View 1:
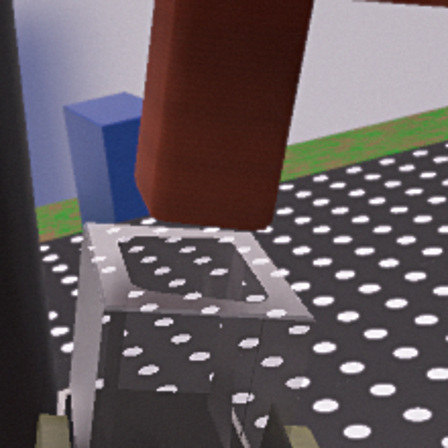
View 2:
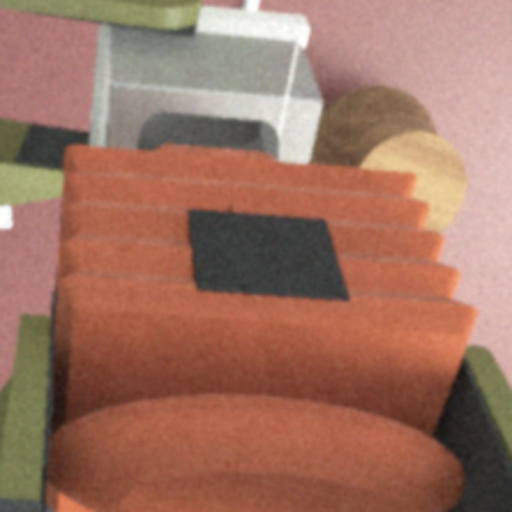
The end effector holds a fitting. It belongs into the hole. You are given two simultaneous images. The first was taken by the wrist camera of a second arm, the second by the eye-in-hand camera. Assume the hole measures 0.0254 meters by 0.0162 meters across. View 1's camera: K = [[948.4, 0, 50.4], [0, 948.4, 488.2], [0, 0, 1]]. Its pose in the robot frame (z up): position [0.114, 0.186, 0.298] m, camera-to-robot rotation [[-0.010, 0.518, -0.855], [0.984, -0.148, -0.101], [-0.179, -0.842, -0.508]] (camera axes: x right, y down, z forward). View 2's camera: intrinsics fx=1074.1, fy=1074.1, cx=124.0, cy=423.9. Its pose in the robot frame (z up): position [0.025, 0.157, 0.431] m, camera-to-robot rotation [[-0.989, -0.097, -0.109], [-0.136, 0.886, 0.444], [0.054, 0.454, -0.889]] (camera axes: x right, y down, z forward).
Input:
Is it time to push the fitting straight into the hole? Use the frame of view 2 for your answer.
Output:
Yes. It's lined up and straight, so guide it straight in.
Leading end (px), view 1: (196, 203)
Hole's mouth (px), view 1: (187, 264)
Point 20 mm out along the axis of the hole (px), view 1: (212, 95)
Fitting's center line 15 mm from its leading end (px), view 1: (216, 69)
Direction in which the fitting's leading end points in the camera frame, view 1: [-0.07, 0.85, 0.52]
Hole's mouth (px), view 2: (206, 163)
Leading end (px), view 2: (209, 186)
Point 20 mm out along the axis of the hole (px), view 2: (216, 227)
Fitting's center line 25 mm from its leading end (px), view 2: (224, 275)
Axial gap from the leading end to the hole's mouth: 7.7 mm
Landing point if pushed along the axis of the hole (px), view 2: (206, 163)
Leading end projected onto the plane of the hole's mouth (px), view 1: (187, 264)
